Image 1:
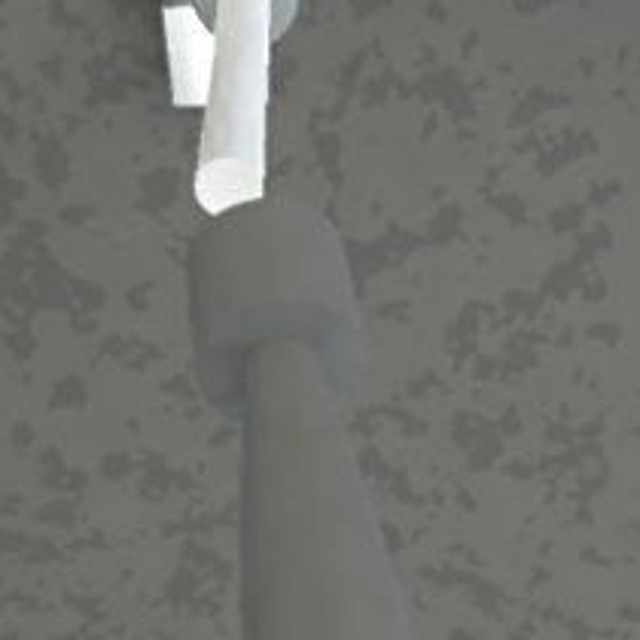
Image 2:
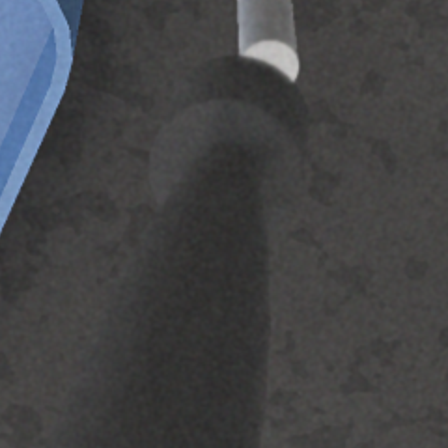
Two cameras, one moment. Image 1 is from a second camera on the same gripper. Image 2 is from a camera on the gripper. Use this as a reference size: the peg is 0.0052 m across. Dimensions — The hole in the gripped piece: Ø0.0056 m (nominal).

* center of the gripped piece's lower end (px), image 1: [264, 260]
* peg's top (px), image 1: [229, 188]
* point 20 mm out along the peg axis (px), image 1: [218, 322]
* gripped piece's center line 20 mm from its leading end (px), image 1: [296, 457]
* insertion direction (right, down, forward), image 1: [-0.06, -0.58, 0.81]
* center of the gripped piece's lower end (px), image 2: [238, 121]
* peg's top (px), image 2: [269, 66]
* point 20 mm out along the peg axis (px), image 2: [278, 187]
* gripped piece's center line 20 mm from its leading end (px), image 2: [213, 218]
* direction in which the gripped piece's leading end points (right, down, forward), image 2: [0.17, -0.26, 0.95]
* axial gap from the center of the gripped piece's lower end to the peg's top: 10.9 mm
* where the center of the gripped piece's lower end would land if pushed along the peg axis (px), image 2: [236, 61]
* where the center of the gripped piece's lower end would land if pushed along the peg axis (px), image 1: [267, 192]

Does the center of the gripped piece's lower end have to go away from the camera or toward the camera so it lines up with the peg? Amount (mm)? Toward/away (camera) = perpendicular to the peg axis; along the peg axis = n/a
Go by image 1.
toward, 0.1 mm

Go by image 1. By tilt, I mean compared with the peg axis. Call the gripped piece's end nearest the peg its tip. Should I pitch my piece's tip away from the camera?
Yes.

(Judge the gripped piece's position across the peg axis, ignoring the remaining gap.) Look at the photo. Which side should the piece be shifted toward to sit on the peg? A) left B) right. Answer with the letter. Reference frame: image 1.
A

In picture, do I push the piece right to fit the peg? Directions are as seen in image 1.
No

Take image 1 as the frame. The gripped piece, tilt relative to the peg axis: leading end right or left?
left

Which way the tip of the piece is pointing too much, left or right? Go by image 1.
It points too much to the left.
